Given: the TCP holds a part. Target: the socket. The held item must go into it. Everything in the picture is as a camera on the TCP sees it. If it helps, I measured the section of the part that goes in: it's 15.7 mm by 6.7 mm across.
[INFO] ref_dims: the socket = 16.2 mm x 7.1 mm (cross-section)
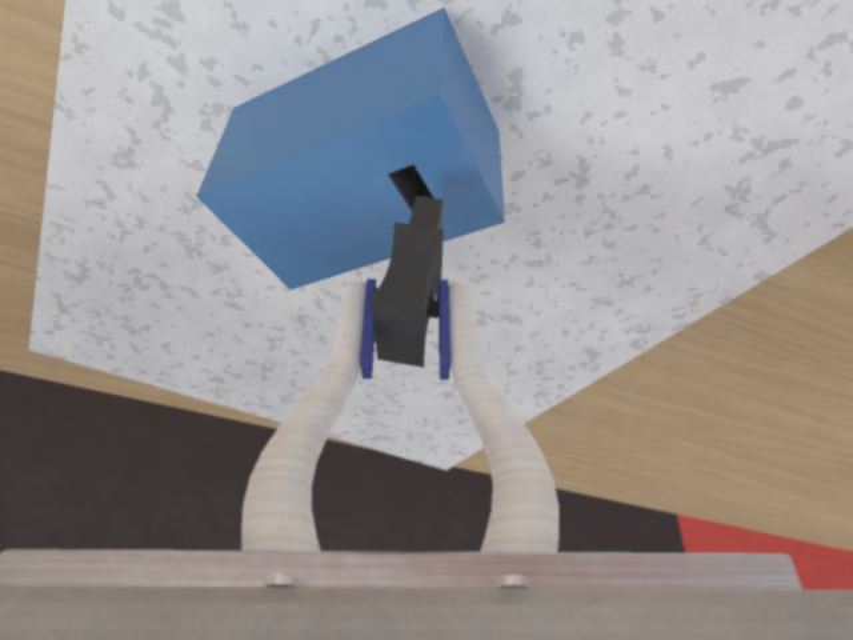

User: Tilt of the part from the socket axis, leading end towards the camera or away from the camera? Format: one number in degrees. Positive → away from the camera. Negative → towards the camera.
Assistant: -3
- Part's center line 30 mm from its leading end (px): (405, 311)
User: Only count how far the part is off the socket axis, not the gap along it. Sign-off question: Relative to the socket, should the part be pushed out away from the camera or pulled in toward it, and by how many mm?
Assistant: Out away from the camera, 3 mm
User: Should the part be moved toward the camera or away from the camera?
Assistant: away from the camera
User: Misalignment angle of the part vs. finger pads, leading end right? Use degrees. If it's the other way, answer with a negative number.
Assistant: 11
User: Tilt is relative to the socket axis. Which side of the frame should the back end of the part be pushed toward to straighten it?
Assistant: Right
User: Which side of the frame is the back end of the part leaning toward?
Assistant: Left
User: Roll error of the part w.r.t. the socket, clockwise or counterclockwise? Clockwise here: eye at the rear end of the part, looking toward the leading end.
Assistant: Clockwise
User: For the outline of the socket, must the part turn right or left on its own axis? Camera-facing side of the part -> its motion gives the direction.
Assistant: Left
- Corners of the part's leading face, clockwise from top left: (418, 195), (443, 199), (441, 241), (418, 237)
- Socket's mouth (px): (414, 192)
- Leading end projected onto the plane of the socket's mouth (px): (431, 185)
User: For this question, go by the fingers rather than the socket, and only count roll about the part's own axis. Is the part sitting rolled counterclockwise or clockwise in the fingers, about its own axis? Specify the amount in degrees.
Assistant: 0°
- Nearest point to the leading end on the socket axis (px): (412, 226)
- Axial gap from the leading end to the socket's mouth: 14 mm
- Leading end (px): (430, 219)
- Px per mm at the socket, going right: 3.6
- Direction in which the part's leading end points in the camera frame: [0.19, -0.80, 0.57]
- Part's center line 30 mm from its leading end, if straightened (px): (425, 310)
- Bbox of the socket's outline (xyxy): [389, 165, 439, 216]
